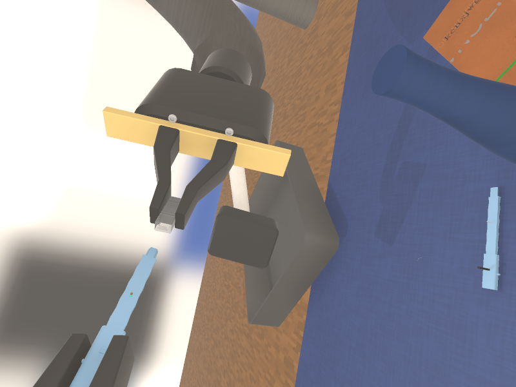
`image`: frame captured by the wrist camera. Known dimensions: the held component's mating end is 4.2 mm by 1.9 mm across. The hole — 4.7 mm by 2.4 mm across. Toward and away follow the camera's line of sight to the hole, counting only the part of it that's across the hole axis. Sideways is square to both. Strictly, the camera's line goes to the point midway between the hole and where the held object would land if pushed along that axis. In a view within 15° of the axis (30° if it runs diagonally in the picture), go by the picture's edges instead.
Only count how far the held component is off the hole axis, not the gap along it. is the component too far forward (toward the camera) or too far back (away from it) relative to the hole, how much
too far back, 3 mm
